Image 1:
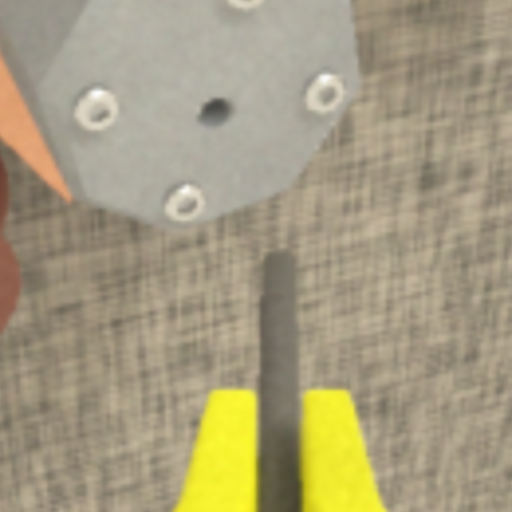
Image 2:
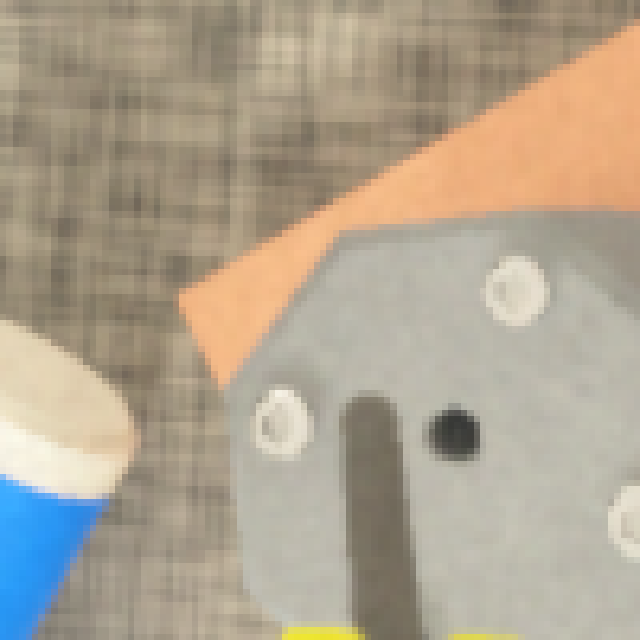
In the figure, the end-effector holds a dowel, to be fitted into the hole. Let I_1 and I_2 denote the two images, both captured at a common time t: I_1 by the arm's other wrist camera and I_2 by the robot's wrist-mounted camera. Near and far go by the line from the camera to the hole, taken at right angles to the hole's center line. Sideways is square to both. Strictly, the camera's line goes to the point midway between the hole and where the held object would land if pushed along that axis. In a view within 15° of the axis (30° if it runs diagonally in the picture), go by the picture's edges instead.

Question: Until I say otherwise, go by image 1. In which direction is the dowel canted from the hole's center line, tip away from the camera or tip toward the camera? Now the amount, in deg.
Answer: away, 25 degrees

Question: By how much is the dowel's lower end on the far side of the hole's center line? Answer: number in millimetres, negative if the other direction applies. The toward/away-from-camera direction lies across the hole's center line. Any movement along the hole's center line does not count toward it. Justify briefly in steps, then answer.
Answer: Image 1: tip at [279, 264], hole at [216, 115]
Image 2: tip at [369, 418], hole at [453, 434]
Let g be the gap along the axis, d the offset away from image 1's camera, and s the offset to the right in image 1
s ≈ -3.5 mm
In image 1 it looks 20.7 mm out along the axis: 0.64 g + 0.77 d + 0.01 s = 20.7
In image 2 it looks -2.8 mm across the axis (down is positive): -0.99 d + 0.12 s = -2.8
Solving: g = 29.5 mm, d = 2.4 mm
Final answer: 2.4

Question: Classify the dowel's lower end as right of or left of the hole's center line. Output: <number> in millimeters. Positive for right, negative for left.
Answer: -3.5

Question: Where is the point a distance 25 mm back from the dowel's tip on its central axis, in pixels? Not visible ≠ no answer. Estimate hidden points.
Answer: [279, 347]

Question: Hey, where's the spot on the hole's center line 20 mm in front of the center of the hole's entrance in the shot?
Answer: [267, 196]

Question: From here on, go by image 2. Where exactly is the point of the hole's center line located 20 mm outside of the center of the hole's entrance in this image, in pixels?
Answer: [381, 452]

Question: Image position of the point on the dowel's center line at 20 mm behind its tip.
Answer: [378, 526]

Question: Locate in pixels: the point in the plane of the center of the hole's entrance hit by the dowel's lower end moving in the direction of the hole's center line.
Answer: [478, 396]

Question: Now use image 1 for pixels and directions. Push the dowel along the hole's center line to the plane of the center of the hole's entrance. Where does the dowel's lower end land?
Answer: [202, 139]

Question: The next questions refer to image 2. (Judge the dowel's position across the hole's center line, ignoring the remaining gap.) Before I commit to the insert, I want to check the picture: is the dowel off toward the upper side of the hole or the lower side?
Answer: It's off toward the upper side in the picture.

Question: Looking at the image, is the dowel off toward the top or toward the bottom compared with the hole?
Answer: It's off toward the top of the image.
